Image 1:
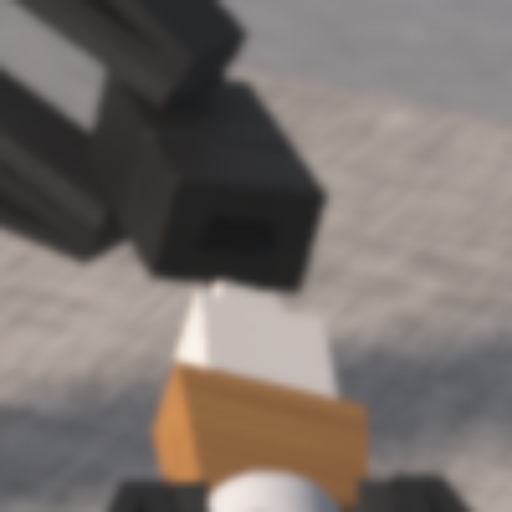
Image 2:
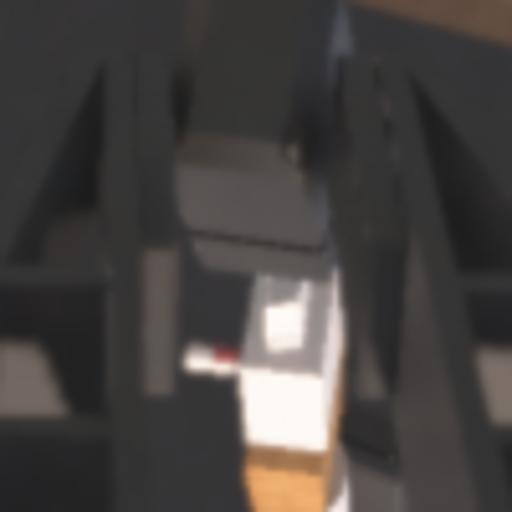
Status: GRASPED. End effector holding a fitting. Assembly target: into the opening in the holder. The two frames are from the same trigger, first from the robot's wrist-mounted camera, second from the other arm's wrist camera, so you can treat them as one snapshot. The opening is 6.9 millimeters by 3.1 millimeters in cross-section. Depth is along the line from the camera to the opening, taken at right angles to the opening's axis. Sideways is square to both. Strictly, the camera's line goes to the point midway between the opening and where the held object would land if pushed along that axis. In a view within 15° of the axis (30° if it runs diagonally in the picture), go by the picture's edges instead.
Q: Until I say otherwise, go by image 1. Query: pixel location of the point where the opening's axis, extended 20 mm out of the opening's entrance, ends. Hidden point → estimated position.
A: (312, 355)

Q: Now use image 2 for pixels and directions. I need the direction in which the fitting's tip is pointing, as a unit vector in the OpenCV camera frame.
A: [-0.12, -0.52, -0.85]

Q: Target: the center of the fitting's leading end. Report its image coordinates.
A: (287, 275)

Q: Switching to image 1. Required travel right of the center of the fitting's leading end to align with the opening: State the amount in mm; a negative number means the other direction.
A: +2.2

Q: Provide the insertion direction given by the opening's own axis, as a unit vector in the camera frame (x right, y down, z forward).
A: [-0.19, -0.51, 0.84]

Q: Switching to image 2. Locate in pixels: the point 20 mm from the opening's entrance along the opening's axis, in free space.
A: (305, 271)

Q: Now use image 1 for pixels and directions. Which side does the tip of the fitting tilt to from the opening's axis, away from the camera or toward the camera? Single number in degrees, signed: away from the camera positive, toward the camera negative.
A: +8

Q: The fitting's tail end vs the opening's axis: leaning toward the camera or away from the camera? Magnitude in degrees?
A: toward, 8°

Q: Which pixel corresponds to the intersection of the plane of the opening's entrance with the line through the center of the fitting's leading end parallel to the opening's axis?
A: (204, 235)

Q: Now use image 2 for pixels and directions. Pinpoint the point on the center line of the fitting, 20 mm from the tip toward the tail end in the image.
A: (295, 399)

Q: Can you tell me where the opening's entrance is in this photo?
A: (282, 187)

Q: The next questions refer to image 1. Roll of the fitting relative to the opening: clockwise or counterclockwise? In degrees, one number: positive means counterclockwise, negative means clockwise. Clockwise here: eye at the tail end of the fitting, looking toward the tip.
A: -3

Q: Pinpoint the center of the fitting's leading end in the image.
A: (244, 302)

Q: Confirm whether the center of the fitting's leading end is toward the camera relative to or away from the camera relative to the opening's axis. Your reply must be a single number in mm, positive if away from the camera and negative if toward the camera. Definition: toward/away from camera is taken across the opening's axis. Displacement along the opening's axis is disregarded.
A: -1.7

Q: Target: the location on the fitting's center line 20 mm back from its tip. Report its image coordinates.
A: (260, 427)

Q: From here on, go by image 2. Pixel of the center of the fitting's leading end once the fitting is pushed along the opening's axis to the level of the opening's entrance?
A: (272, 226)

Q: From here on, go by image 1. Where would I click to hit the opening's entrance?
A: (238, 236)

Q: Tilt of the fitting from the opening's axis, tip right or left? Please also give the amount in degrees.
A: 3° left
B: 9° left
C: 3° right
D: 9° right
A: D

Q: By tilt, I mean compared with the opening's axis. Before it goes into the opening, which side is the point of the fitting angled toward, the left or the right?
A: It's angled toward the right.
